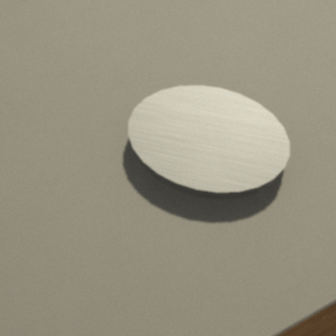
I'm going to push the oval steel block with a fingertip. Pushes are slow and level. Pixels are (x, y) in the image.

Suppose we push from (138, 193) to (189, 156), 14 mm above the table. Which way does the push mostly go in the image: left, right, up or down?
right

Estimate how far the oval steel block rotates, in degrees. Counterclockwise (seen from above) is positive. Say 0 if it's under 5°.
0
